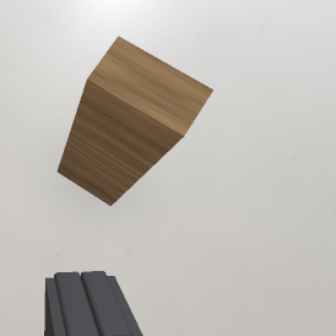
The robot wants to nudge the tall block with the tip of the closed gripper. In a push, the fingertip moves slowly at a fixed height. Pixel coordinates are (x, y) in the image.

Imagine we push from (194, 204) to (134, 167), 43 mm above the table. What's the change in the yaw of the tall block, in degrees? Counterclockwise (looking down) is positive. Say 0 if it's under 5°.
0
